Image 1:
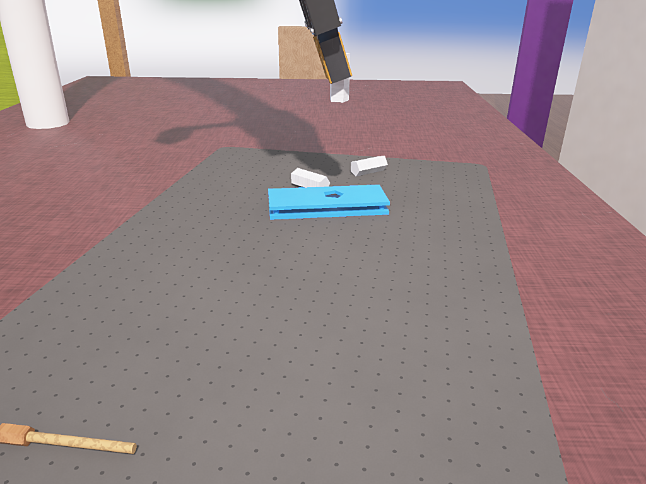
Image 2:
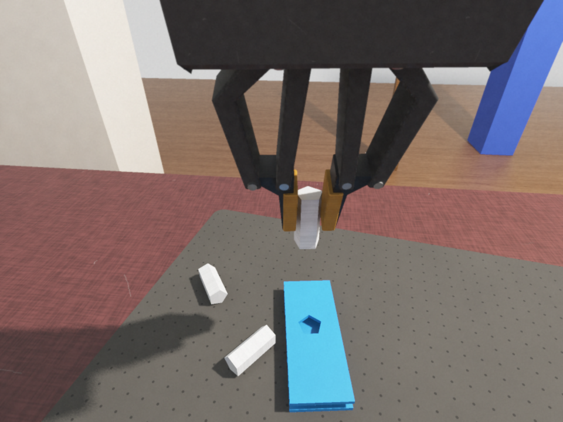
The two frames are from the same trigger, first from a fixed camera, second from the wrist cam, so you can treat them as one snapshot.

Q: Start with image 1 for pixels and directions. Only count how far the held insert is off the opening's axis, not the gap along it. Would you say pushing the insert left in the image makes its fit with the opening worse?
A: No

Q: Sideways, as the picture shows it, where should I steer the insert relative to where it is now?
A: Further left

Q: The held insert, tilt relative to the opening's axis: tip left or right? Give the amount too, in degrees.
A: 0°

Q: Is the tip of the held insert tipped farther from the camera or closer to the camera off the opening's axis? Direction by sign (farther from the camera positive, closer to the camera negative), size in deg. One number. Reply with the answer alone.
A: 0

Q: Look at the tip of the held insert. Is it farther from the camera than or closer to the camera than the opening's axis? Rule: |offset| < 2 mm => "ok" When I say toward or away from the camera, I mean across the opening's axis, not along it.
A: Farther

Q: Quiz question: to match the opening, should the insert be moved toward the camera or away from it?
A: Toward it

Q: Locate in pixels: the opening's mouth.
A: (333, 194)

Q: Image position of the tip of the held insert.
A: (338, 100)

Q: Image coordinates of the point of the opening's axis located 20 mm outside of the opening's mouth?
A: (333, 172)

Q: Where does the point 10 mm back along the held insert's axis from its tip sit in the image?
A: (339, 87)

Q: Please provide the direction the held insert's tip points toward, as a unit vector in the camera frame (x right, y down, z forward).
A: [-0.01, 0.89, 0.46]

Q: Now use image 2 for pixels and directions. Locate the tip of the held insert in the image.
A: (306, 241)

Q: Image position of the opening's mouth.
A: (310, 324)

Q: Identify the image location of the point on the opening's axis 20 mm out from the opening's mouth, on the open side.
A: (311, 307)

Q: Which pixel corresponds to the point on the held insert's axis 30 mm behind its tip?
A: (308, 202)

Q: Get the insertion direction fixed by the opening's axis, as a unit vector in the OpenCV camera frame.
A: [0.00, 0.83, 0.56]

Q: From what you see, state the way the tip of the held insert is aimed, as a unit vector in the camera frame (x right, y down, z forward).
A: [0.00, 0.83, 0.56]

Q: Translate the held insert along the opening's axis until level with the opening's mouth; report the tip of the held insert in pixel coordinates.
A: (302, 321)

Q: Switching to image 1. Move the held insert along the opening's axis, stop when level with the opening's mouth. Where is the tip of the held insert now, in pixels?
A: (336, 191)
